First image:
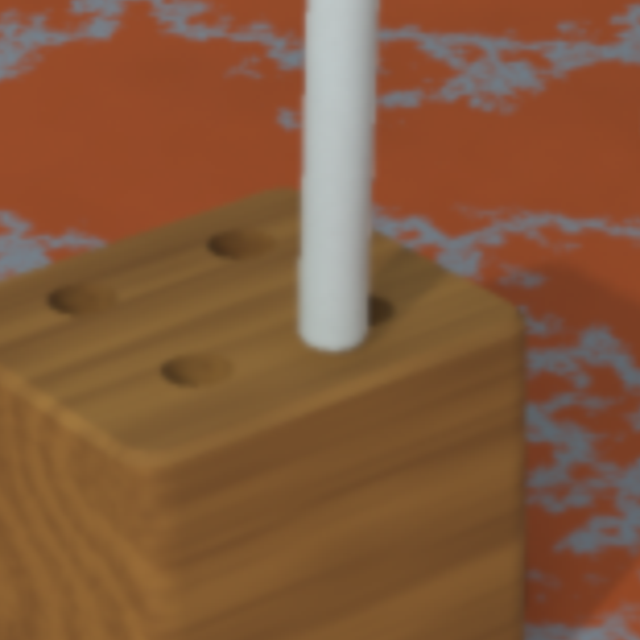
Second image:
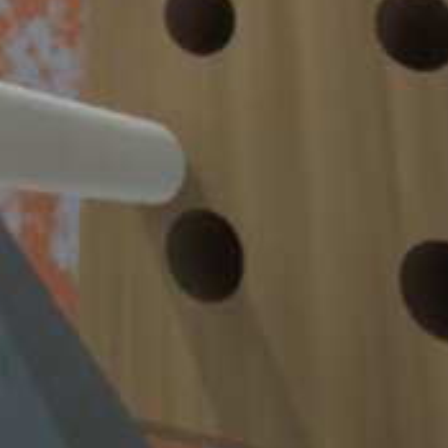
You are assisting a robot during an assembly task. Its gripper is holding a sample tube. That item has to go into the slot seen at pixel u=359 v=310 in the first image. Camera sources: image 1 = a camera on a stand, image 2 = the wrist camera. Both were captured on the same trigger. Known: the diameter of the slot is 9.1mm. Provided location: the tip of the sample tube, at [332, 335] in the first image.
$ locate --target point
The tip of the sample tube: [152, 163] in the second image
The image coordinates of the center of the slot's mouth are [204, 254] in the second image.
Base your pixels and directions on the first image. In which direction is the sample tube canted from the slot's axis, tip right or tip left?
Left

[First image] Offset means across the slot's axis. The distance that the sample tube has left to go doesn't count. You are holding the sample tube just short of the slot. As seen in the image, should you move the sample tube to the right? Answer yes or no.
Yes

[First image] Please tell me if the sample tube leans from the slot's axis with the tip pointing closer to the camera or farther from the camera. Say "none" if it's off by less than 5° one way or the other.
none

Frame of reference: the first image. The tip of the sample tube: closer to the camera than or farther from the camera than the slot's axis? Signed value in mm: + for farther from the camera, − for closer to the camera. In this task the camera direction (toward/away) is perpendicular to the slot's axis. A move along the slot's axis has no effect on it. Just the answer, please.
-9.5

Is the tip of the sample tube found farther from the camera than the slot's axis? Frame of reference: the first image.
No
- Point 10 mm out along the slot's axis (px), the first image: [357, 239]
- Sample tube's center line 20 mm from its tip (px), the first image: [337, 189]
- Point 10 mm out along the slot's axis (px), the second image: [179, 251]
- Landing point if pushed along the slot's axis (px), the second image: [156, 164]
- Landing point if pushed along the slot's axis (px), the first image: [332, 346]

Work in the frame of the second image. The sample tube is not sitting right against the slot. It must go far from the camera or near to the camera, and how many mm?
Near to the camera, by 6.2 mm.
